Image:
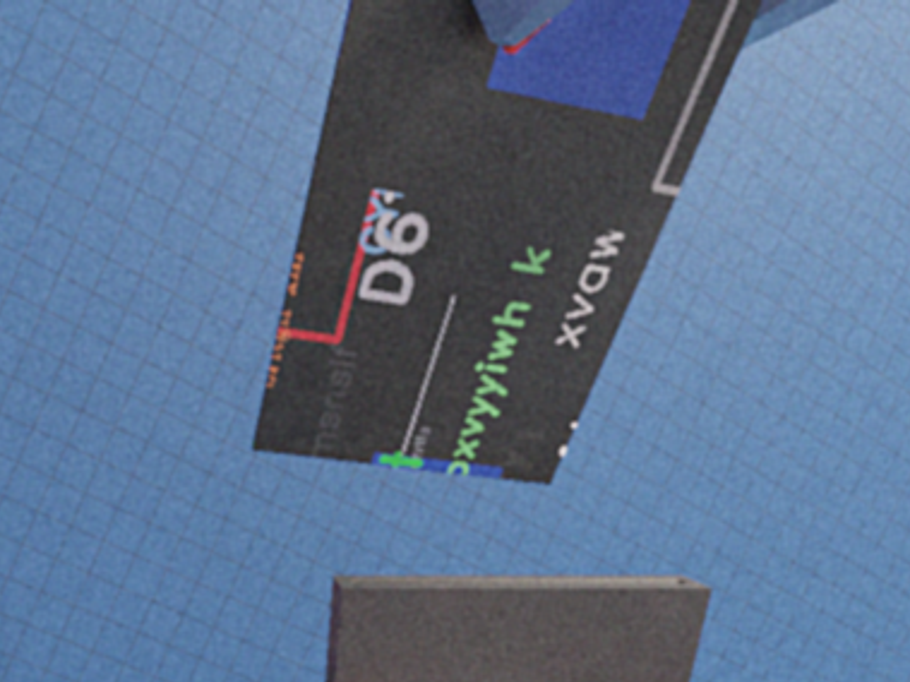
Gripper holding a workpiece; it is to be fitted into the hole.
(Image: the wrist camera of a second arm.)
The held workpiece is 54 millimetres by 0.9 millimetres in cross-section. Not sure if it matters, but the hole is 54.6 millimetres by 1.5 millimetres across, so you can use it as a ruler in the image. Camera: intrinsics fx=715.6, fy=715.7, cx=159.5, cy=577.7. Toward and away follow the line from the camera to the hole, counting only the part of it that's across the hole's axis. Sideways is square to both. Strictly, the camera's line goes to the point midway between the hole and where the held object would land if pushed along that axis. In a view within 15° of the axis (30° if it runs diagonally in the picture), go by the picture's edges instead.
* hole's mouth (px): (517, 581)
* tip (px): (405, 467)
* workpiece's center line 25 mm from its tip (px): (456, 313)
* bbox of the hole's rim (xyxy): [357, 580, 679, 583]
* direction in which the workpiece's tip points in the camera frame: [-0.15, 0.87, 0.47]
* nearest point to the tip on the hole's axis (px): (534, 475)
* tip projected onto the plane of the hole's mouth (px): (395, 568)
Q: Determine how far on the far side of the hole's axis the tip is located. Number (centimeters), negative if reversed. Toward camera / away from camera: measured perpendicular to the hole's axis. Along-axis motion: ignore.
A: 0.00
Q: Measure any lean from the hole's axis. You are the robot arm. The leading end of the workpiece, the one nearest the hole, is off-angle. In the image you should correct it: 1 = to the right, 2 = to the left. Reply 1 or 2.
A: 1
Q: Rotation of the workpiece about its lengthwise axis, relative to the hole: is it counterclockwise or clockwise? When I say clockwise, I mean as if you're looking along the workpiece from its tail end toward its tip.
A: counterclockwise
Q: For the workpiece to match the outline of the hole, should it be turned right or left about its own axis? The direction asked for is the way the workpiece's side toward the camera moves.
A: left
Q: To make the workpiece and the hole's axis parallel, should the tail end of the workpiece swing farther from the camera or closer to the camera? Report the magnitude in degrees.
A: 7 degrees farther
